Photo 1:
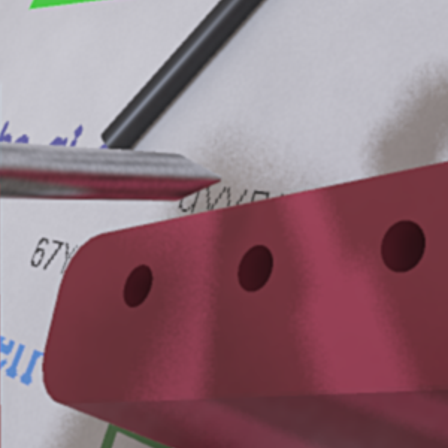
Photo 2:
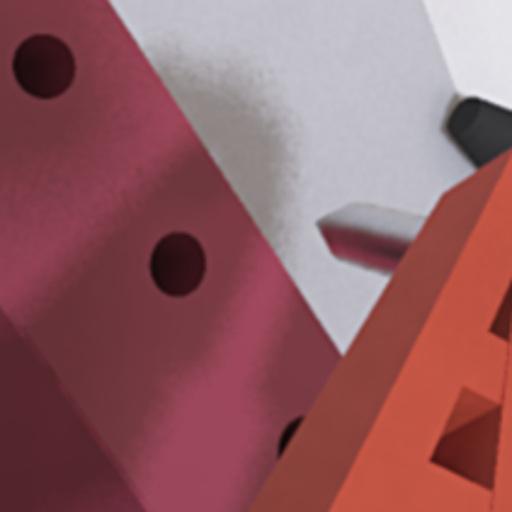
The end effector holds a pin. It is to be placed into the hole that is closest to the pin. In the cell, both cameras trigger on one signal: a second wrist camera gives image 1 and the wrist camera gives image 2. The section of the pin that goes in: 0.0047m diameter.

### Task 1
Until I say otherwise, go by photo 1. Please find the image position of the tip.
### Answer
(218, 178)

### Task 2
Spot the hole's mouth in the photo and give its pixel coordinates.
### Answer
(255, 268)

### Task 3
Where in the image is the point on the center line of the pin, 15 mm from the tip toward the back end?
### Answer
(119, 175)

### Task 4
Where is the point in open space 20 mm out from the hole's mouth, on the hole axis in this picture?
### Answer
(127, 196)

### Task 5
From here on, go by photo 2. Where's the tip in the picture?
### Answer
(319, 223)

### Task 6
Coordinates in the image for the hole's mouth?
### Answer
(178, 264)

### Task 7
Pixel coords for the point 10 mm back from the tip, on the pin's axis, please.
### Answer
(371, 237)

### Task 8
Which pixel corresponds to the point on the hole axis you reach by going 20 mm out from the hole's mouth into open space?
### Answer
(343, 222)

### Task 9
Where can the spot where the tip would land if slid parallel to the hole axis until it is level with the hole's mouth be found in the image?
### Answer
(242, 242)

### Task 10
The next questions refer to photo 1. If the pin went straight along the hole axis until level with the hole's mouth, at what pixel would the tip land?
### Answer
(277, 214)

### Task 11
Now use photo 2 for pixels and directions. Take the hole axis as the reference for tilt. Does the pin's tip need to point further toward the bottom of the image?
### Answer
Yes

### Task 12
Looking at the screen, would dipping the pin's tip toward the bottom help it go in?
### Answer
Yes

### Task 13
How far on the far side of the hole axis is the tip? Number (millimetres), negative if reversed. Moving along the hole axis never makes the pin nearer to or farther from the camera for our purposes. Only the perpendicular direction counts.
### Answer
6

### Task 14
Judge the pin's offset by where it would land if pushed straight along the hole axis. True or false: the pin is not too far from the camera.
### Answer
False

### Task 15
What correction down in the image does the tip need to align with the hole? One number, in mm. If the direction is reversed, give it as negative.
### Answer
0

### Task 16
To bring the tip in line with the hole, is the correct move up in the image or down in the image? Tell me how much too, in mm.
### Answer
0 mm

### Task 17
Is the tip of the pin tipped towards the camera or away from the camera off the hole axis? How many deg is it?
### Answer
19.1° away

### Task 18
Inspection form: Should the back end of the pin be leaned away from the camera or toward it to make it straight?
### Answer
The back end should be leaned 19.1° away from the camera.
